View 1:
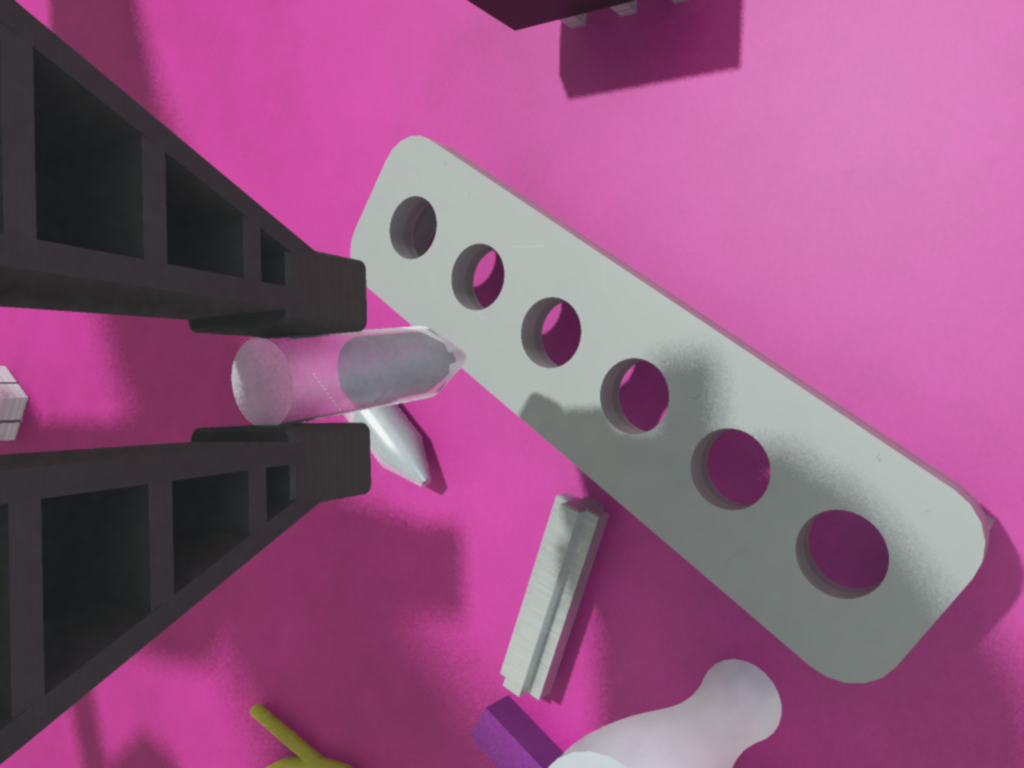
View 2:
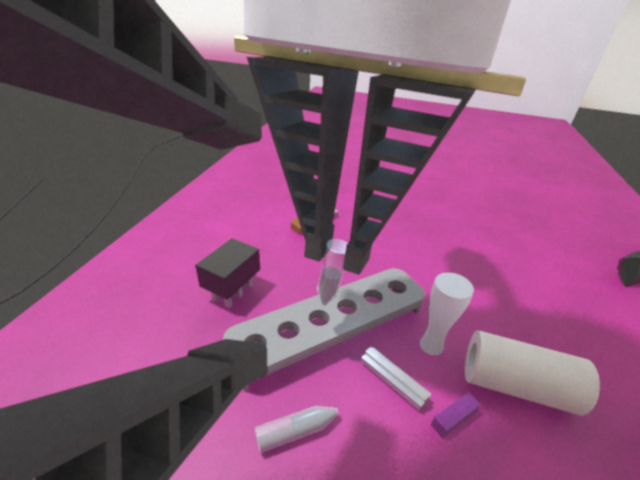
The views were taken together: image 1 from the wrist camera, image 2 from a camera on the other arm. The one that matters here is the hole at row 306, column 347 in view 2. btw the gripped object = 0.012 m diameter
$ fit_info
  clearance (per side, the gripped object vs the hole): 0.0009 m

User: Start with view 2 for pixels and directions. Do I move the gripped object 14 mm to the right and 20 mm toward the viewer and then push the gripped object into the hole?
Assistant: Not yet. That move goes the wrong way. Swing the gripped object's rear end 6.3 degrees to the left, pivoting on its tip. Move the gripped object 14 mm to the right and 20 mm away from the viewer. Then push it straight in.
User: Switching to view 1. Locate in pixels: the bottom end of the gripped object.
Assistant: [459, 357]
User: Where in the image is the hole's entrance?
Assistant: [633, 396]
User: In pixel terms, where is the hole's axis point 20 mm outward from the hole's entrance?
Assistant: [577, 397]
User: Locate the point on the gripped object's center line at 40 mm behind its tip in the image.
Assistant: [282, 380]
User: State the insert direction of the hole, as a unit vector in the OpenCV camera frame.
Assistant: [0.57, 0.00, 0.82]
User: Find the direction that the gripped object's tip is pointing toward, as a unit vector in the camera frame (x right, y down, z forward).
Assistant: [0.54, -0.11, 0.83]
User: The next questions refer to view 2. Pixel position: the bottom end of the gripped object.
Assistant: [324, 304]
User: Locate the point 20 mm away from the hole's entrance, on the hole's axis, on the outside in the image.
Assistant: [350, 284]
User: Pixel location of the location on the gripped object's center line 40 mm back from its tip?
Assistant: [337, 251]
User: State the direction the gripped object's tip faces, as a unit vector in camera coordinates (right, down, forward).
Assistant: [-0.18, 0.78, 0.60]
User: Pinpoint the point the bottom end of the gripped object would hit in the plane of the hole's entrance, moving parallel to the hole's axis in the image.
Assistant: [322, 327]
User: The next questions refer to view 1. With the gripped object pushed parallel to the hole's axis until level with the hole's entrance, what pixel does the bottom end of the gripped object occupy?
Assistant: [524, 359]
